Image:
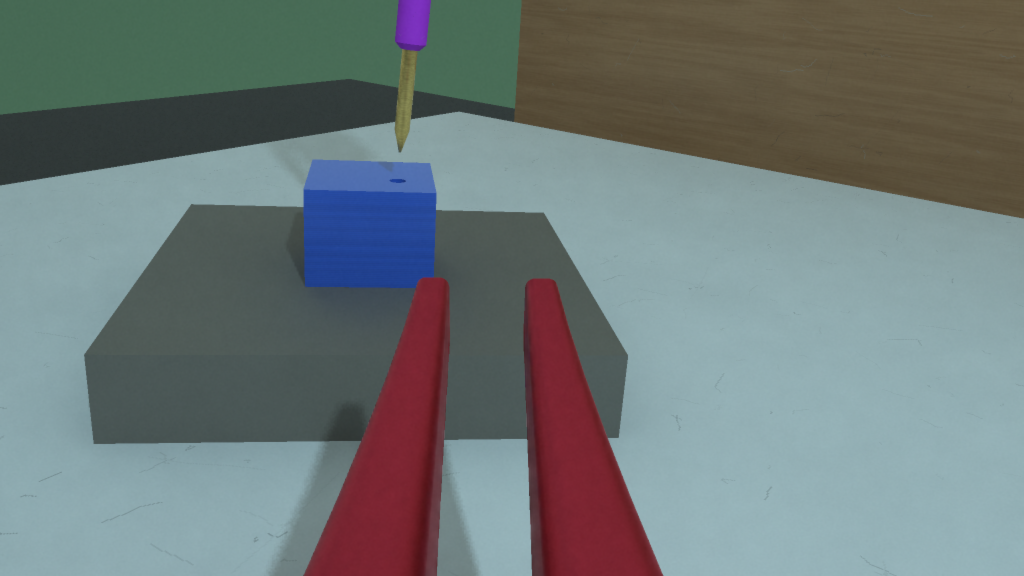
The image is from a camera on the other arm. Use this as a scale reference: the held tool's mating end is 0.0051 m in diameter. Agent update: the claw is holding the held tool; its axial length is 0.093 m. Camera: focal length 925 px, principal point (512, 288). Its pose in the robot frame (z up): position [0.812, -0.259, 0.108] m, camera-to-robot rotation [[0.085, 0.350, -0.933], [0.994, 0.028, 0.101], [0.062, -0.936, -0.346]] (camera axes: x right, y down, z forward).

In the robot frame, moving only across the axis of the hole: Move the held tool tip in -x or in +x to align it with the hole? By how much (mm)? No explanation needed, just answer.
0 mm

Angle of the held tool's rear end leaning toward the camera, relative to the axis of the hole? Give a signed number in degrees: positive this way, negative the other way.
-3

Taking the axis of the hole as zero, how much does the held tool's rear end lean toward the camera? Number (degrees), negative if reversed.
-3

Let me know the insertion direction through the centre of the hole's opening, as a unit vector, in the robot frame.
[0.00, 0.00, -1.00]

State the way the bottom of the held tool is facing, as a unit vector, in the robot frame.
[0.05, -0.08, -1.00]

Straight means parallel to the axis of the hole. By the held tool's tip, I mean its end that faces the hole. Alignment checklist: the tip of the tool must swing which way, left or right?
right

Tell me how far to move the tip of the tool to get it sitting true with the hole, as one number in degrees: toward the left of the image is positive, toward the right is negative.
-4°

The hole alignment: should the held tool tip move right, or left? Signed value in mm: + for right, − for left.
-1

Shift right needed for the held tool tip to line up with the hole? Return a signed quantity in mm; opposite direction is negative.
-1

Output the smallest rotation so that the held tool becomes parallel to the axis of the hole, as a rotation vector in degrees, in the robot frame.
[4, 3, 0]

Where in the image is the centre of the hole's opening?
(397, 180)

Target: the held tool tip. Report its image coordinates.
(399, 152)

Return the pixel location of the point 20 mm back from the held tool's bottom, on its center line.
(405, 92)

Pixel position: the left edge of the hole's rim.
(389, 180)

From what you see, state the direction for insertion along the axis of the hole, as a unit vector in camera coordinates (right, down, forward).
[-0.06, 0.94, 0.35]

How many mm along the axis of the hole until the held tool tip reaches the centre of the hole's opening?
10 mm

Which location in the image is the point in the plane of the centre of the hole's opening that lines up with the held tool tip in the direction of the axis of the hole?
(399, 180)

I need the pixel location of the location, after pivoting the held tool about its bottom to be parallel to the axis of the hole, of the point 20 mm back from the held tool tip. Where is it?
(401, 92)

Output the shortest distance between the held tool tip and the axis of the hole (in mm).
1
